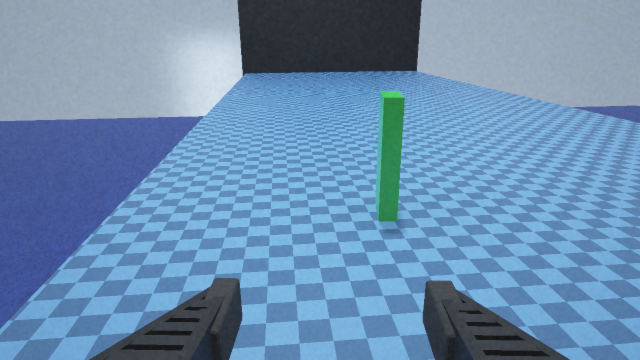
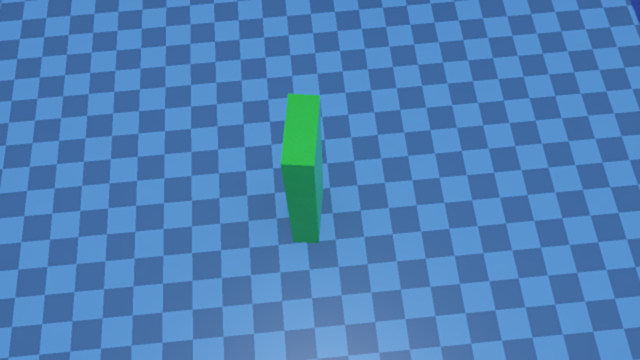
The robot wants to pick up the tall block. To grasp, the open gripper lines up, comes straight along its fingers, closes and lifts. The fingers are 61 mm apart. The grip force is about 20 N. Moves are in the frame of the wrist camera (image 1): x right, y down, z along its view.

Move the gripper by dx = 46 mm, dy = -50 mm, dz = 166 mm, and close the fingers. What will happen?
It's held firmly, and lifts cleanly.

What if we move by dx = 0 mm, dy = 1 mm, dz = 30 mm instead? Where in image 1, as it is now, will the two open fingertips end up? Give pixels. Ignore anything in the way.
(255, 280) and (404, 281)

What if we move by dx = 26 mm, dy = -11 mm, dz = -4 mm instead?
(319, 268) and (508, 270)

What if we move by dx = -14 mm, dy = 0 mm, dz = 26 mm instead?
(220, 279) and (372, 281)
